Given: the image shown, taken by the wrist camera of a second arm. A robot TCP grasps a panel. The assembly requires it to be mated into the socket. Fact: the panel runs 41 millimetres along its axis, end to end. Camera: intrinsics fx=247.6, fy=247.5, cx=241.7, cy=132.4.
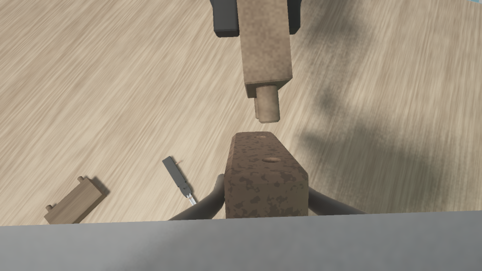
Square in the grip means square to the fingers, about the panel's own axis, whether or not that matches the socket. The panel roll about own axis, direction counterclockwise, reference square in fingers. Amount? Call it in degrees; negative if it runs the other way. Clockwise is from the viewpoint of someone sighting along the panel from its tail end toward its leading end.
0
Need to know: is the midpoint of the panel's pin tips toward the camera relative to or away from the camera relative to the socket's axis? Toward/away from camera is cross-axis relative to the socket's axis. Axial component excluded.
toward
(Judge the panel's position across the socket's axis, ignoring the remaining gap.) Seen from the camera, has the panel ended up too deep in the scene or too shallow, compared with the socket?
Too shallow
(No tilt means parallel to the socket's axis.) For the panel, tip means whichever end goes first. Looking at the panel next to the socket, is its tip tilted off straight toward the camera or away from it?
Its tip is tilted off toward the camera.
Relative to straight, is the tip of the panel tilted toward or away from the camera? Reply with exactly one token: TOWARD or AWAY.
TOWARD
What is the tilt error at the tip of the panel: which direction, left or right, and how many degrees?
Right, 4°
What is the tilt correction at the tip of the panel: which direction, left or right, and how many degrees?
Left, 4°
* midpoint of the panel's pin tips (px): (265, 120)
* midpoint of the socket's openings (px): (264, 146)
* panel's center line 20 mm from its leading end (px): (260, 62)
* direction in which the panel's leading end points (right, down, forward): [0.09, 0.99, 0.08]
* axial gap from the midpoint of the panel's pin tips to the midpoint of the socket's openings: 11.4 mm
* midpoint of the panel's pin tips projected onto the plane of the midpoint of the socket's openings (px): (265, 151)
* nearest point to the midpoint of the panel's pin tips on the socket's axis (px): (264, 117)
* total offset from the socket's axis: 10.2 mm
